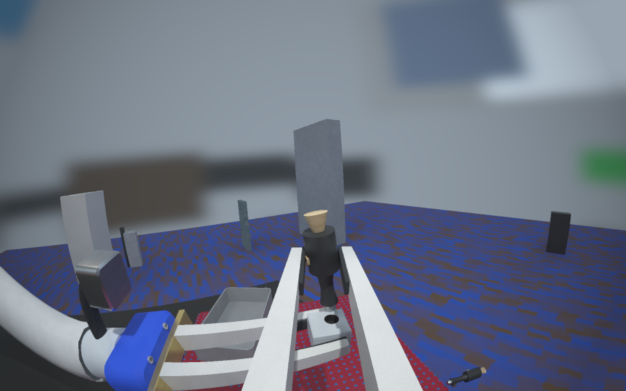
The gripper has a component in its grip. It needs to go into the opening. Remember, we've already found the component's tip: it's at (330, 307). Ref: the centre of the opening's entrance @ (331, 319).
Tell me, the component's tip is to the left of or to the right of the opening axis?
Left

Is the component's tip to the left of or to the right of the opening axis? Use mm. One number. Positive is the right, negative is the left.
-1.2

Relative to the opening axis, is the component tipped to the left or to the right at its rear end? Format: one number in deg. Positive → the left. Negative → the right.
8

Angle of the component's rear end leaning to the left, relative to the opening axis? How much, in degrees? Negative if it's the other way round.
8

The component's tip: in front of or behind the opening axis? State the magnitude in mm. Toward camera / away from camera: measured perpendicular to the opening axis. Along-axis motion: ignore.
10.5 mm behind

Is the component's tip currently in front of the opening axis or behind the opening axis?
Behind

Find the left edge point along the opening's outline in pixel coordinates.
(324, 318)

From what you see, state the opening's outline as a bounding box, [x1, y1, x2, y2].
[324, 314, 339, 324]

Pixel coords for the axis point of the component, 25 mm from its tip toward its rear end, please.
(325, 276)

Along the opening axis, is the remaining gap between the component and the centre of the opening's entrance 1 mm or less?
Yes

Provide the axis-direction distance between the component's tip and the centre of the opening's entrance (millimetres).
0.7

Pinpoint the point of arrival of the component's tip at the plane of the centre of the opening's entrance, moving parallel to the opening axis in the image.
(330, 308)

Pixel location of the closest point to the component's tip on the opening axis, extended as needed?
(331, 318)
